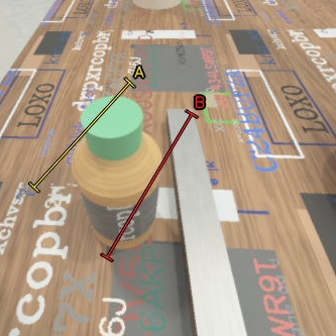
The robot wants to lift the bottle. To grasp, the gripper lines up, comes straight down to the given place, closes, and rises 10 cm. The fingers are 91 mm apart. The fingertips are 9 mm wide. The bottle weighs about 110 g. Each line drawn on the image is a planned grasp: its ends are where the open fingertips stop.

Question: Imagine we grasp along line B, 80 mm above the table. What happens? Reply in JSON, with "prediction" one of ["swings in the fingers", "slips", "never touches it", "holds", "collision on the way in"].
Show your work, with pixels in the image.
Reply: Open fingertips: [106, 257] and [191, 114]
Way in: clear.
Between the pads: nothing. They close 3 mm to the side of it.
Answer: {"prediction": "never touches it"}
